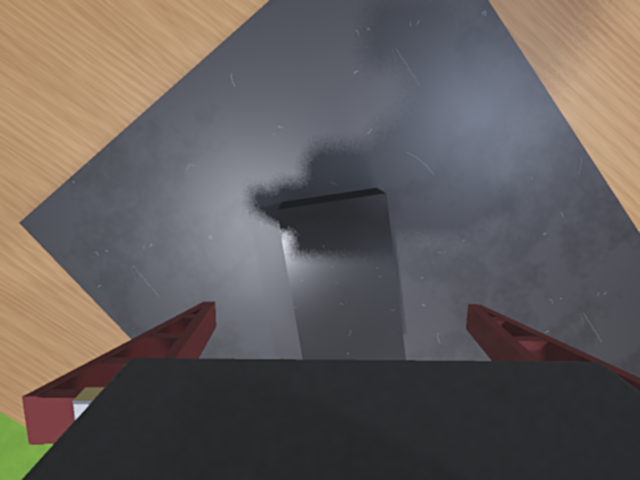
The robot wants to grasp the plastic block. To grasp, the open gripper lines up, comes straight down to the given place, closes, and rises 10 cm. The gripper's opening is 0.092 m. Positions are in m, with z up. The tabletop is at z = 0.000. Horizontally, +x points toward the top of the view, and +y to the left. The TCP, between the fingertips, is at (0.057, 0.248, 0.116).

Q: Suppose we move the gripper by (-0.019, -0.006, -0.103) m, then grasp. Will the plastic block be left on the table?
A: No.
